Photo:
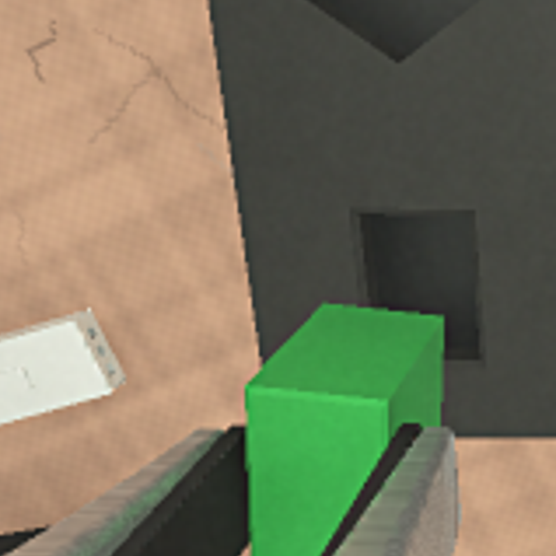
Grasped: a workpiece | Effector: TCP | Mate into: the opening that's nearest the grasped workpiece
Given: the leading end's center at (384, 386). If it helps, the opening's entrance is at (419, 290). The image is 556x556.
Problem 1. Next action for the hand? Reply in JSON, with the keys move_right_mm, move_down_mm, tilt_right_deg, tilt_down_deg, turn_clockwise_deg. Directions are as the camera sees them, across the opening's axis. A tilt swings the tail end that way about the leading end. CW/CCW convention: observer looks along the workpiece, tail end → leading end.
{"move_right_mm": -0.8, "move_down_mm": -4.6, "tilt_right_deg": 0, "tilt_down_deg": 0, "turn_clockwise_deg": -6}

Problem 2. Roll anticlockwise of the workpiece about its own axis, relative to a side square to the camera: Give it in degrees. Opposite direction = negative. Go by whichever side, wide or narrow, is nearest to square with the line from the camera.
30

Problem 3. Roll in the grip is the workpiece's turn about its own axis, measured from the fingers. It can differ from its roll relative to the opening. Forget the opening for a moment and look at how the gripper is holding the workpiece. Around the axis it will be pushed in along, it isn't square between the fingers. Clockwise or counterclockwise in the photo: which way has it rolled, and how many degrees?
clockwise, 7 degrees

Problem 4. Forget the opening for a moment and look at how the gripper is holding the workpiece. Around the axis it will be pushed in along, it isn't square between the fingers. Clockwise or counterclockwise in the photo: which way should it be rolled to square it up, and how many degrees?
counterclockwise, 7 degrees

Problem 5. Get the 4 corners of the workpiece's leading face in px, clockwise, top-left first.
(330, 306), (440, 319), (435, 462), (330, 451)

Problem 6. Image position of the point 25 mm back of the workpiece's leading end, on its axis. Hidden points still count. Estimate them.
(320, 478)

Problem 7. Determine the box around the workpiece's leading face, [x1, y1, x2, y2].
[330, 306, 440, 462]

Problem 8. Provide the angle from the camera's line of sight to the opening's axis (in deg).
23°

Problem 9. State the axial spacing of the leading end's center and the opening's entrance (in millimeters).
23.4 mm

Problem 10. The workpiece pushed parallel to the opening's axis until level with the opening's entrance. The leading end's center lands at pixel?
(428, 322)

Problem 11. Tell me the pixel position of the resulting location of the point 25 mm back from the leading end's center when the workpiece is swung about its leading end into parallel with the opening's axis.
(320, 478)
